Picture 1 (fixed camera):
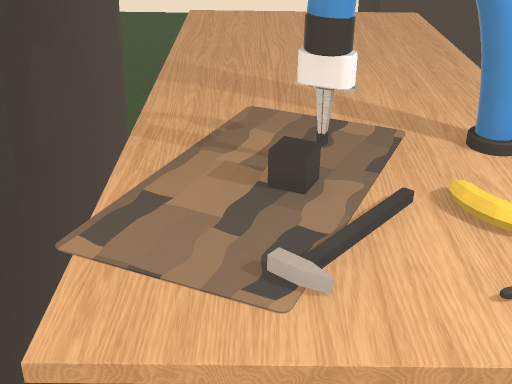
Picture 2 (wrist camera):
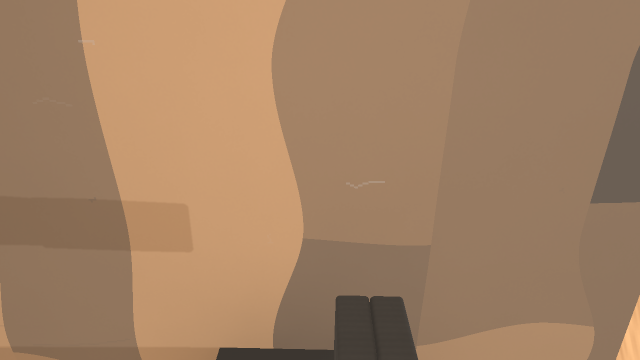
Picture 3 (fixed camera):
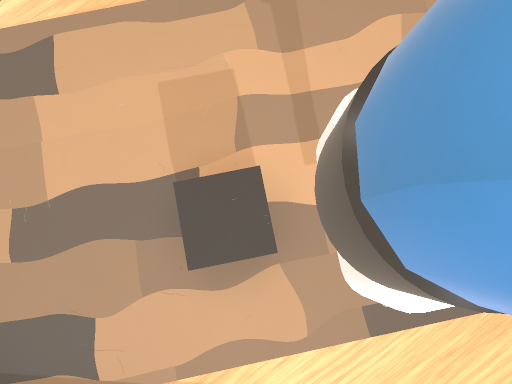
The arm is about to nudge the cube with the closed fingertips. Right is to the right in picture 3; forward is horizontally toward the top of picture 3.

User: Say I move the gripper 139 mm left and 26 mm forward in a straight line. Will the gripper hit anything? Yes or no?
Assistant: Yes
